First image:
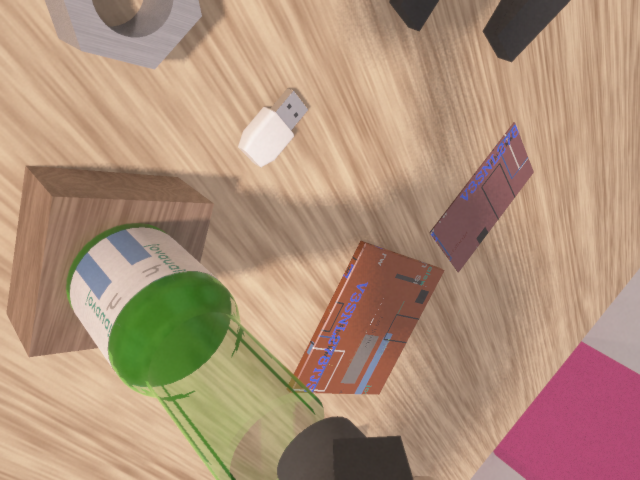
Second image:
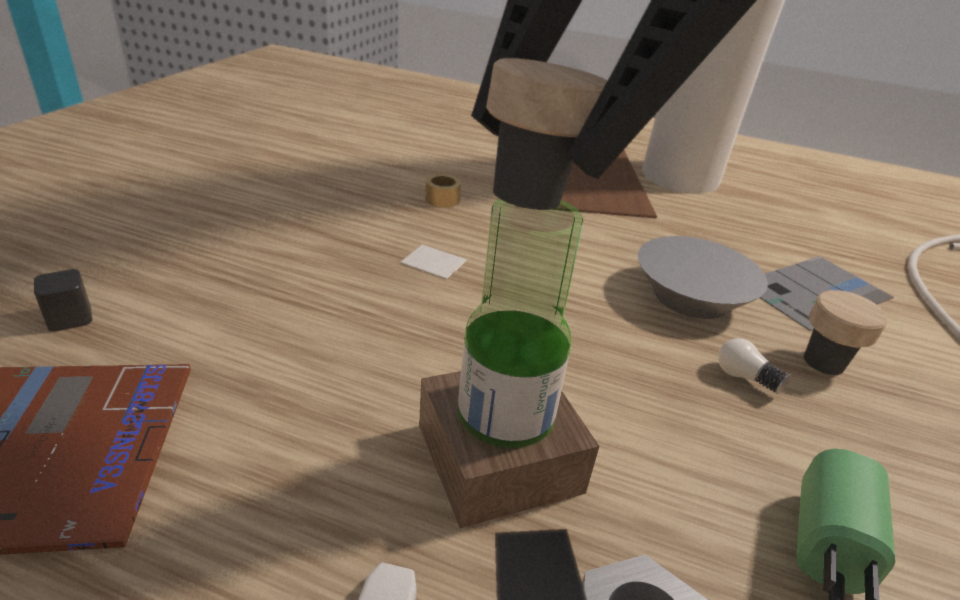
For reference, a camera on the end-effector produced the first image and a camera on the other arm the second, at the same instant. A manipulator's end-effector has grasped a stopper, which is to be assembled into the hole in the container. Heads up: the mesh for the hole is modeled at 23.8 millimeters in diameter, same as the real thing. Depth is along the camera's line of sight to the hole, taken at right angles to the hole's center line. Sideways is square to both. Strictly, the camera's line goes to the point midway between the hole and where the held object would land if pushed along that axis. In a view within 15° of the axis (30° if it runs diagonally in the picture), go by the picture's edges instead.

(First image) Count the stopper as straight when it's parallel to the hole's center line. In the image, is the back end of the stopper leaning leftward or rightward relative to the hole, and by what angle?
Leftward, 7°
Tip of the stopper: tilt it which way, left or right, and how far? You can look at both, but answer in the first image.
7° to the left
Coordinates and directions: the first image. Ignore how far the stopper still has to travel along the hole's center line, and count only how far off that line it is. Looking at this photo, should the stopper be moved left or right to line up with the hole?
It should be moved left.
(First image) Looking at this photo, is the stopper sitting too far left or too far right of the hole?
It's sitting too far right.
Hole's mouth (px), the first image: x=275, y=445
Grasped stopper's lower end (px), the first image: x=317, y=452
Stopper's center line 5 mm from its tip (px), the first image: x=328, y=468
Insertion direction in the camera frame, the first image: [-0.62, -0.40, 0.67]
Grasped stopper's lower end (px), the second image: x=526, y=196
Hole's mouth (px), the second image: x=537, y=213
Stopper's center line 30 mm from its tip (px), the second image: x=548, y=95
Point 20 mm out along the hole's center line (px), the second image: x=546, y=152
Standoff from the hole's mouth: 7.5 mm
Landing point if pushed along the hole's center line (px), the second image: x=523, y=218
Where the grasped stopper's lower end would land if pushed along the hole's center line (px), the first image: x=297, y=431
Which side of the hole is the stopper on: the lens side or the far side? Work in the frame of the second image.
the lens side
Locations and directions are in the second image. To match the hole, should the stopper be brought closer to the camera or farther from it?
Farther
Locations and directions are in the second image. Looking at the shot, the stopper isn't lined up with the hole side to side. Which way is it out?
Left
